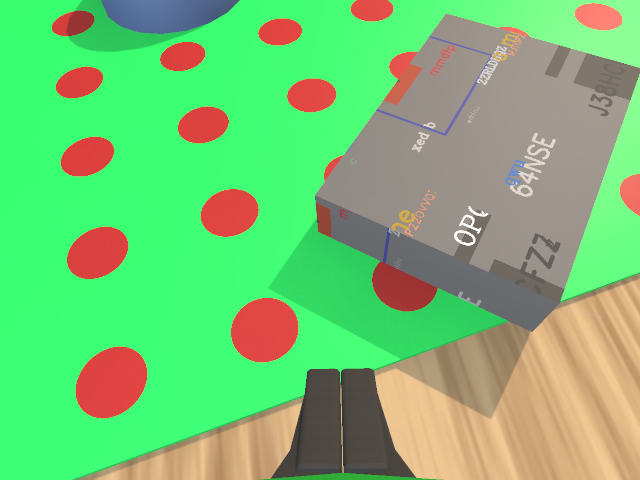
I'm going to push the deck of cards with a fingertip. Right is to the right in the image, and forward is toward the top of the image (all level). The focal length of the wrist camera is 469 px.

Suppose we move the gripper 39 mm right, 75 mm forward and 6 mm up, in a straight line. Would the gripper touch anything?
Yes.

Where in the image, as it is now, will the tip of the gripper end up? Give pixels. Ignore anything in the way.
(473, 123)
